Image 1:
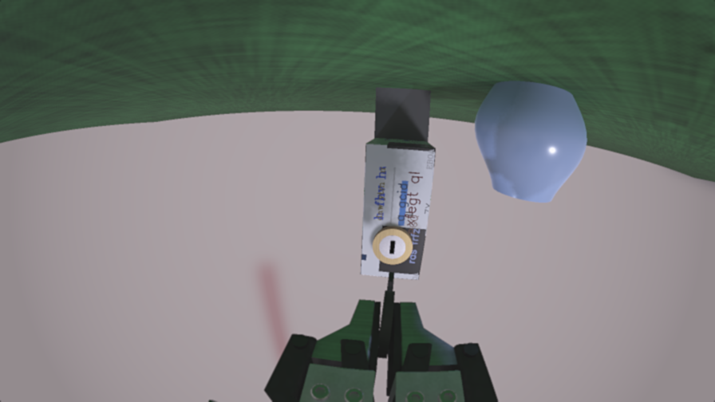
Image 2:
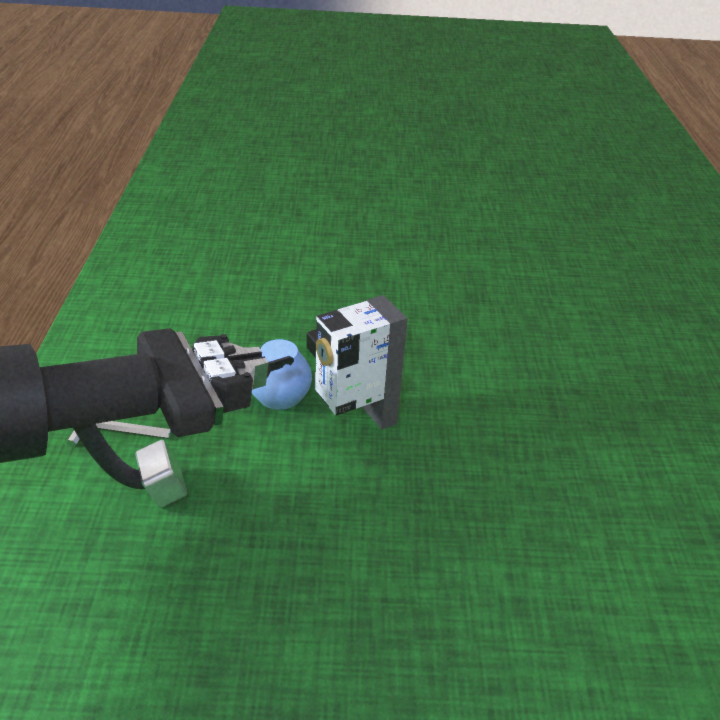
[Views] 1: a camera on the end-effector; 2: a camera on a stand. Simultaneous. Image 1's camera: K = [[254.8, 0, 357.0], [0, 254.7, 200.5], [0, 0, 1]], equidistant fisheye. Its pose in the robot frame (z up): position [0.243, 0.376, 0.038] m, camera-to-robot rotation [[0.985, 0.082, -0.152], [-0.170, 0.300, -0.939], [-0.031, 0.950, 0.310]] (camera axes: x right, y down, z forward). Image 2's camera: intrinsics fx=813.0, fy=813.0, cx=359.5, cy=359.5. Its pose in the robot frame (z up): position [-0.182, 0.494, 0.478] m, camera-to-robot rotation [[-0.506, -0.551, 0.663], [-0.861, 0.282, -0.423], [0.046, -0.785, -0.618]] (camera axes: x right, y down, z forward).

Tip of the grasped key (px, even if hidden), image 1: (391, 275)
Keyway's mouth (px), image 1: (392, 247)
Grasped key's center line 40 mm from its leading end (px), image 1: (383, 343)
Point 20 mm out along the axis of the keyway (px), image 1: (390, 267)
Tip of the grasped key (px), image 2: (293, 359)
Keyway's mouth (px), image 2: (322, 352)
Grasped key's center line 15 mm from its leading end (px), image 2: (275, 365)
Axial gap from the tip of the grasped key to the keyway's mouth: 24.1 mm
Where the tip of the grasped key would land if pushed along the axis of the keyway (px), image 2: (321, 350)
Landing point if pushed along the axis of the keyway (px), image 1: (393, 249)
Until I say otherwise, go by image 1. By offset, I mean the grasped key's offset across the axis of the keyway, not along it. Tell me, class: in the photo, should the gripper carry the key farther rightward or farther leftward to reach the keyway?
It should carry it farther leftward.
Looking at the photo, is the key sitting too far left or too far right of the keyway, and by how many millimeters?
Too far right, 0.9 mm
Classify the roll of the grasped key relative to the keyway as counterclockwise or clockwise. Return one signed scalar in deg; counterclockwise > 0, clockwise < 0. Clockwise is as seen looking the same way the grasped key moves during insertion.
1
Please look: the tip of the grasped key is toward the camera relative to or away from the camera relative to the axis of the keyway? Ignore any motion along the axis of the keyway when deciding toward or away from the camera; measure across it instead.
Away
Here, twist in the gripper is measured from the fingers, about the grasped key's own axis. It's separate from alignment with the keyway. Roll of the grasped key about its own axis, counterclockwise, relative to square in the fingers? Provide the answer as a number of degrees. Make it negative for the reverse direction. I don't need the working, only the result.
0
